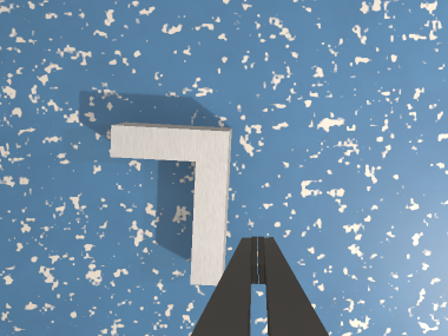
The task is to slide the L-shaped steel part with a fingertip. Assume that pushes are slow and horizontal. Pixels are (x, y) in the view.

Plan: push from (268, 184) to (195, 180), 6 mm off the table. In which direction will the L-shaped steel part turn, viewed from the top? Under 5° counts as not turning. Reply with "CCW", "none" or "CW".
none
